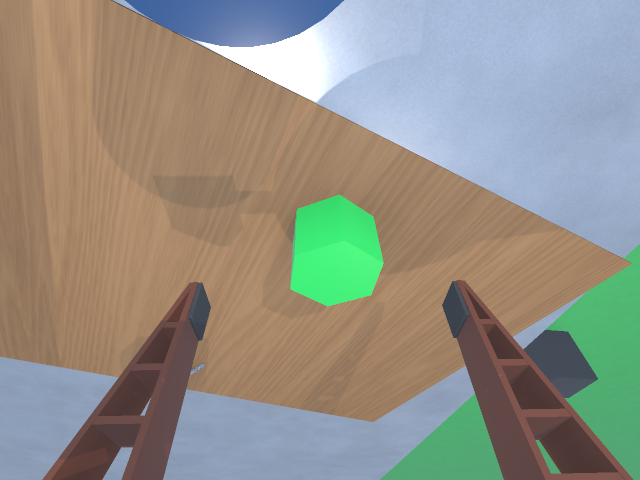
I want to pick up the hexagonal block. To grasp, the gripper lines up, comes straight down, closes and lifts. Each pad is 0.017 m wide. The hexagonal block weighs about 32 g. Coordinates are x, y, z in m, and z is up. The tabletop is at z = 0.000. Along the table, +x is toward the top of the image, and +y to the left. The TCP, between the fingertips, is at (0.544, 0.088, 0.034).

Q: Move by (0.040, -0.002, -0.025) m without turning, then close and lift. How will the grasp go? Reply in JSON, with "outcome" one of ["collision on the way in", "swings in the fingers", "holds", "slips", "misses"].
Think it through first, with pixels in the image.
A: Open fingertips: (203, 182) and (457, 182)
Their height above the table: 0.008 m
Way in: clear.
Between the pads: nothing. They close 0.003 m to the side of it.
Answer: {"outcome": "misses"}
